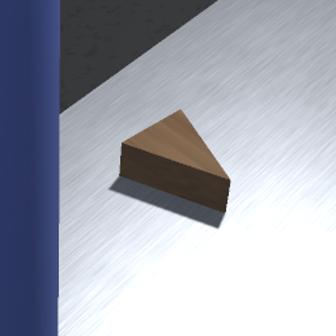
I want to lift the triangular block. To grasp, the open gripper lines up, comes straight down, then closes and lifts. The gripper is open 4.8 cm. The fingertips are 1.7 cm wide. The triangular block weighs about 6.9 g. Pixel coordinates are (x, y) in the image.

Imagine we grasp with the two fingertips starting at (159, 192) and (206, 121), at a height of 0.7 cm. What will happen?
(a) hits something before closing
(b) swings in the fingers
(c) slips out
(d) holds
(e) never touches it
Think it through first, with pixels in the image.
Way in: clear.
The fingers overlap it by 1.0 cm from their tips.
Width at the pads: 2.9 cm
Once gripped, the pads press on it about 20° from head-on.
Weight: about 6.9 g
Center of mass: (175, 159), 0.3 cm horizontally from the middle of where it's gripped
The pads can hold that.
Answer: d
